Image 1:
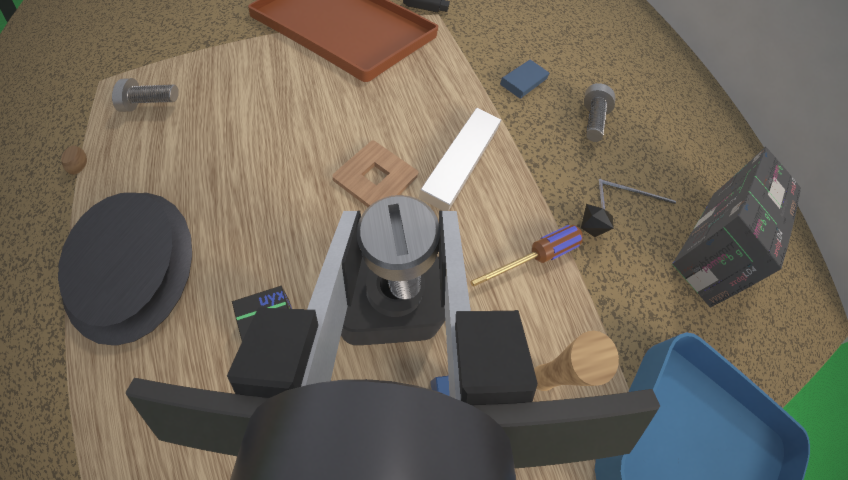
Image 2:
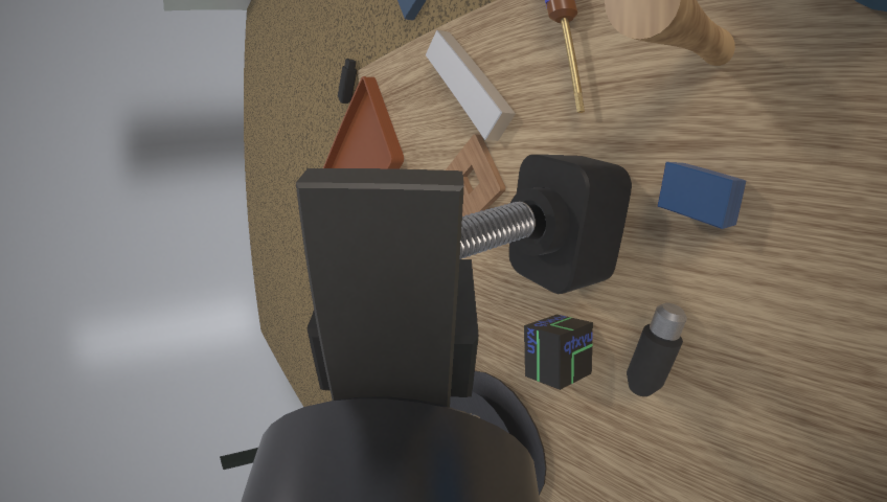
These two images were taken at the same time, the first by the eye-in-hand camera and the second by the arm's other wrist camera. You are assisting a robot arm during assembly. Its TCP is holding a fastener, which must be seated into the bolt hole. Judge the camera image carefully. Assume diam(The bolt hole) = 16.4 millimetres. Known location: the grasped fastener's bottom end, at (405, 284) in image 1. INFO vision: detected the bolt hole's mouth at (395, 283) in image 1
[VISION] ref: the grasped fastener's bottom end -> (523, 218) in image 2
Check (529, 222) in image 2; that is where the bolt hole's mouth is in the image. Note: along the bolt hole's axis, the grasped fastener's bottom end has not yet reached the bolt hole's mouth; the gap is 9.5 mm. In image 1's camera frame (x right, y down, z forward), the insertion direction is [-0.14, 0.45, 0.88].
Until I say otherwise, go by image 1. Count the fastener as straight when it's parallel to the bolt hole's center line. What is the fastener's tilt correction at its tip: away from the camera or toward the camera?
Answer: The tip needs 3° toward the camera.

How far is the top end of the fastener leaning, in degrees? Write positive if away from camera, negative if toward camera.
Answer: -3°
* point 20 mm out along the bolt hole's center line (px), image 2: (496, 226)
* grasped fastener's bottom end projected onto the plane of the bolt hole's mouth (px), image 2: (538, 217)
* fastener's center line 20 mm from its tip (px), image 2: (487, 229)
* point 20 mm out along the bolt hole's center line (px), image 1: (398, 268)

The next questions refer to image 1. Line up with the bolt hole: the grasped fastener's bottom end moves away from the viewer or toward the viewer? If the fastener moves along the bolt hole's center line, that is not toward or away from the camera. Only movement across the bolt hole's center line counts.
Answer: away

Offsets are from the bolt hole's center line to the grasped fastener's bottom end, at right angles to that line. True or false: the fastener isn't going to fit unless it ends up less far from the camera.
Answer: False

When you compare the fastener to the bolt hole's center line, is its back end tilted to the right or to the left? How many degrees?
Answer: 7° left

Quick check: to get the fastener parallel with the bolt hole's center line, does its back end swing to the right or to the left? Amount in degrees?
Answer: 7° right
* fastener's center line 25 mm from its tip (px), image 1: (402, 266)
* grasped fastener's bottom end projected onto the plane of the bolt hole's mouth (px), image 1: (403, 291)

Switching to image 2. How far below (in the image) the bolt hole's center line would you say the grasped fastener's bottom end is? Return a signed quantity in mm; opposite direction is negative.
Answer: -1.8
